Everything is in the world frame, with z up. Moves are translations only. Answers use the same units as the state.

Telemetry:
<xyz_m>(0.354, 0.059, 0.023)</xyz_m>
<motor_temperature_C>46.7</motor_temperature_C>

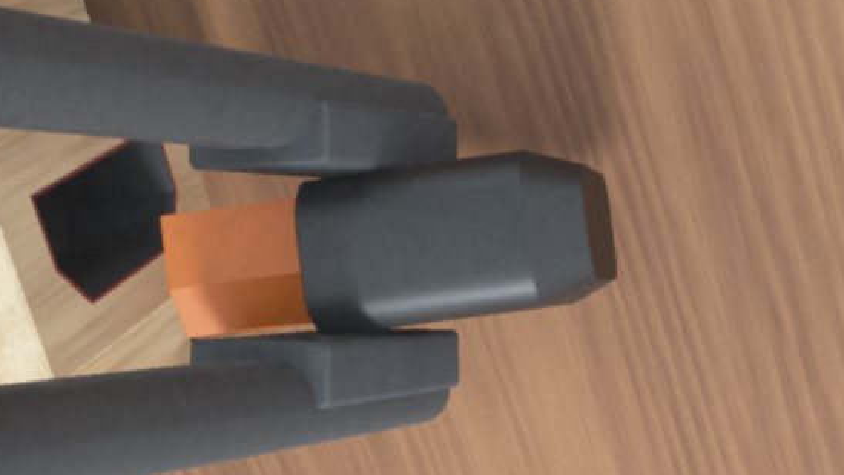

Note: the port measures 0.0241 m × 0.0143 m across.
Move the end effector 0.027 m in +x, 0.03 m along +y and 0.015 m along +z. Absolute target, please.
(0.381, 0.089, 0.038)
